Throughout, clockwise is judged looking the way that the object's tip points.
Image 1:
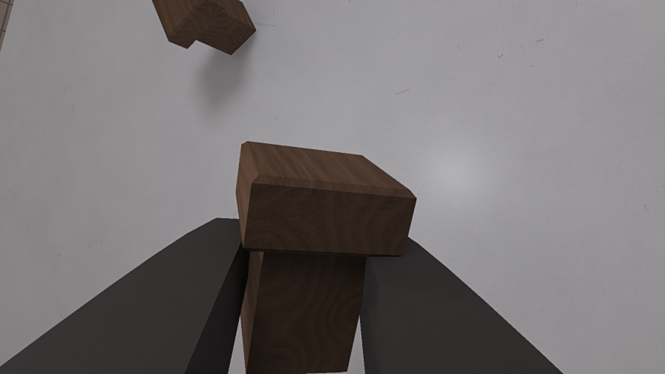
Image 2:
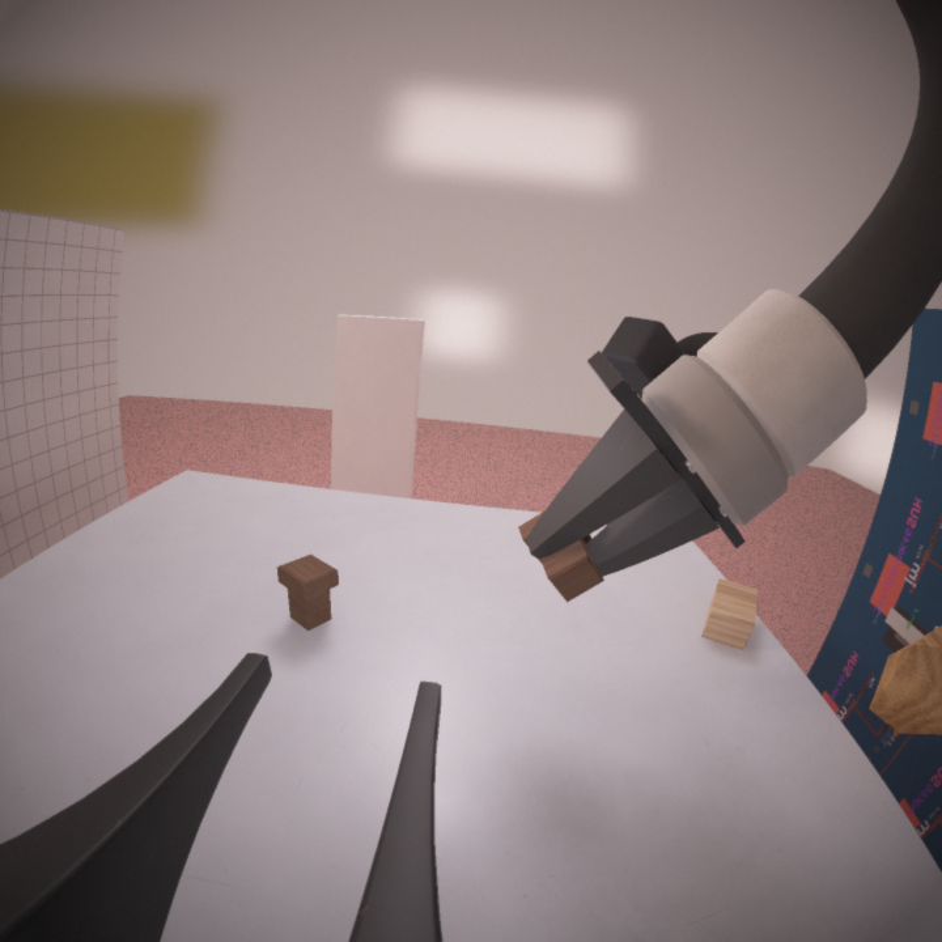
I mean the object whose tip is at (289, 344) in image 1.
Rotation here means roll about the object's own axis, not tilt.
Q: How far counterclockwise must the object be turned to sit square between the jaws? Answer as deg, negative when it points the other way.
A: -13
